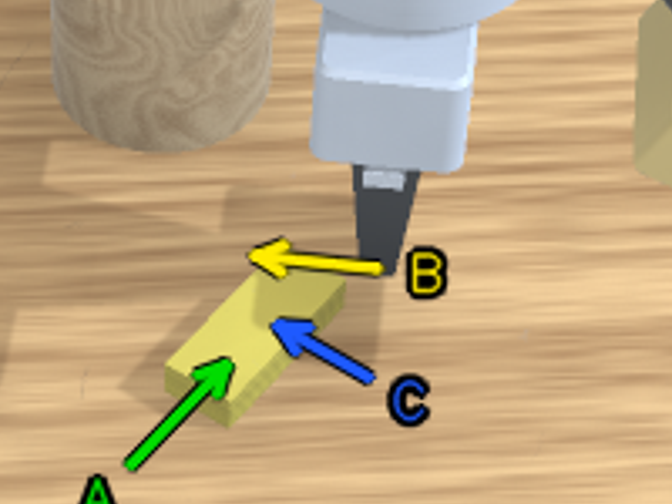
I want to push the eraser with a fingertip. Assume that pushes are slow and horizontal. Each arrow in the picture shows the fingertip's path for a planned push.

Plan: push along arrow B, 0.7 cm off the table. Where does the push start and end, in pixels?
From (377, 268) to (256, 255)

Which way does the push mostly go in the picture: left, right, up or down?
left

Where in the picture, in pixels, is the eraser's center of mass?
(255, 334)

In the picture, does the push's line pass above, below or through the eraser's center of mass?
Above it

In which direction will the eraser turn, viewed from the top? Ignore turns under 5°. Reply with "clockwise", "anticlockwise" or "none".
anticlockwise
